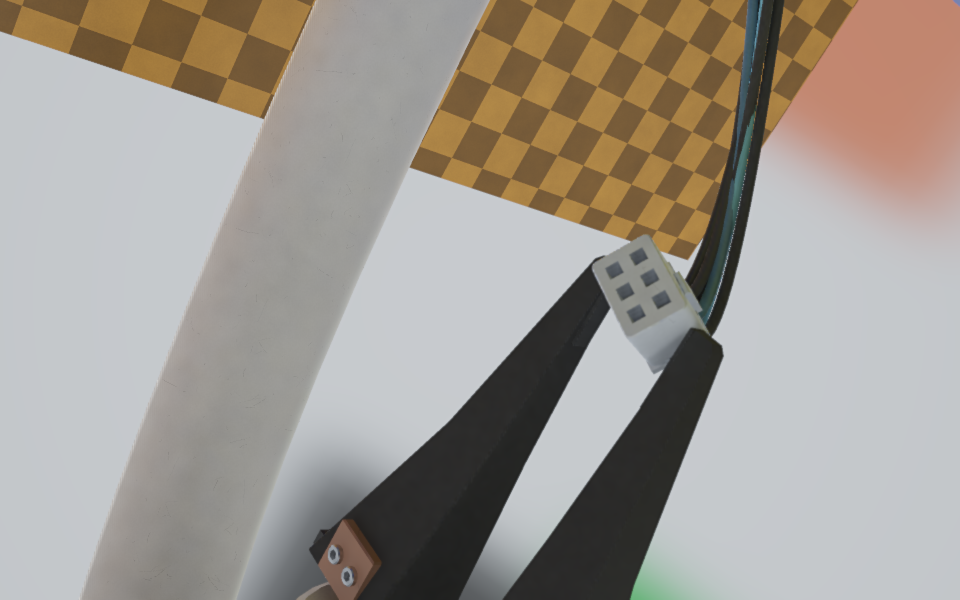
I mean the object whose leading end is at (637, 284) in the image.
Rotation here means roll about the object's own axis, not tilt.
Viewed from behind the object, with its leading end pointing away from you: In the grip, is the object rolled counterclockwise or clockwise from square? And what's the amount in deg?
Counterclockwise, 20 deg

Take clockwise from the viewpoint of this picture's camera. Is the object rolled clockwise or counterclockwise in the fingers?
Clockwise

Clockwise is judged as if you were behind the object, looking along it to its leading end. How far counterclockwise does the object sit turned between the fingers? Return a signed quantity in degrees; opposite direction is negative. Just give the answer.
20

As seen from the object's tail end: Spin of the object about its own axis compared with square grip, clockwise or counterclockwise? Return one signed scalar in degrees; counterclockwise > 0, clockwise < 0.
20

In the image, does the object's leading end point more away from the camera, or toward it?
Toward
